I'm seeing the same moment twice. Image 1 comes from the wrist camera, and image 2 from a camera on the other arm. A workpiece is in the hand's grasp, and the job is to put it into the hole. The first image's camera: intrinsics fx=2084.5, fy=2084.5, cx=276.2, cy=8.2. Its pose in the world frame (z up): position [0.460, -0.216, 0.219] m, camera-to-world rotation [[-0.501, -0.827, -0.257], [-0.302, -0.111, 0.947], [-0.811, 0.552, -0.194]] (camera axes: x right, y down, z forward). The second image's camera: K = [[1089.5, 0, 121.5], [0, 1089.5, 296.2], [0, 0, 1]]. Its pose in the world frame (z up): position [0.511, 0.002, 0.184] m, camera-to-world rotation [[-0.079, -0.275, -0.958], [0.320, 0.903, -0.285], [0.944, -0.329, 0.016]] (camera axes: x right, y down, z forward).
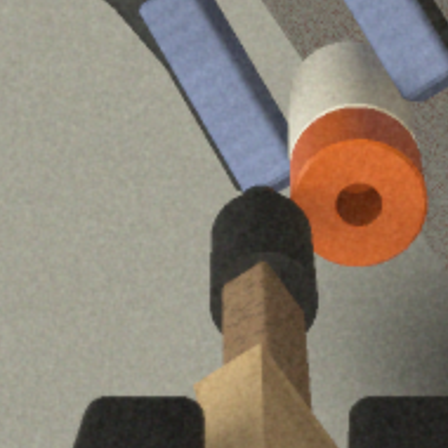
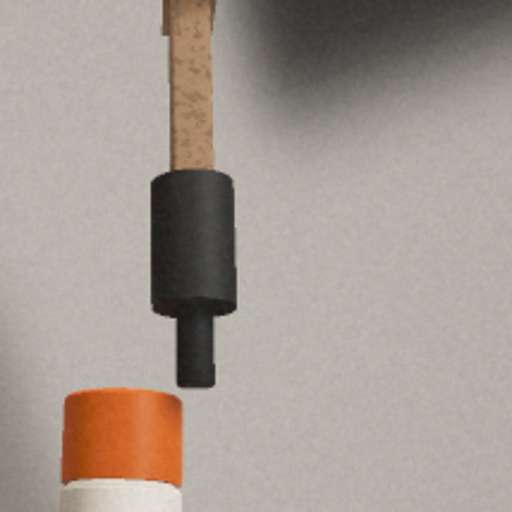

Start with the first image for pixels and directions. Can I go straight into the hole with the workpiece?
Not yet. Shift the workpiece 9.9 mm to the right and 0.8 mm away from the viewer. Then guide it straight in.
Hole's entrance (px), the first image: x=359, y=205
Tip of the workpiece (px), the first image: x=260, y=204
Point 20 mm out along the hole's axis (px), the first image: x=367, y=290
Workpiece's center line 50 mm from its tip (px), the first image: x=269, y=443
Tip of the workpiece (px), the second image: x=195, y=385
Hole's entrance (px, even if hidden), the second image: x=123, y=398
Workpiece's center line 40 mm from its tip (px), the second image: x=189, y=57
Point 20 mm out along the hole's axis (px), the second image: x=128, y=235
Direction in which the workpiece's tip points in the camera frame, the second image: [0.00, 0.96, -0.27]
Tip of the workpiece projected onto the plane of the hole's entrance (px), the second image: x=195, y=391
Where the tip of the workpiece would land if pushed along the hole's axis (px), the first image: x=260, y=202

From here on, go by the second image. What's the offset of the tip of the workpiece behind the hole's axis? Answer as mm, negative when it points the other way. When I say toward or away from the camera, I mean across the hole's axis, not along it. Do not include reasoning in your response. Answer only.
-5.7

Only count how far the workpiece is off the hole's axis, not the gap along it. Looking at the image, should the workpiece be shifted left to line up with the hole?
Yes

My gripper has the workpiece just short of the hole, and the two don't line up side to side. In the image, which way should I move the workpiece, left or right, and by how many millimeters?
Left, 8.1 mm
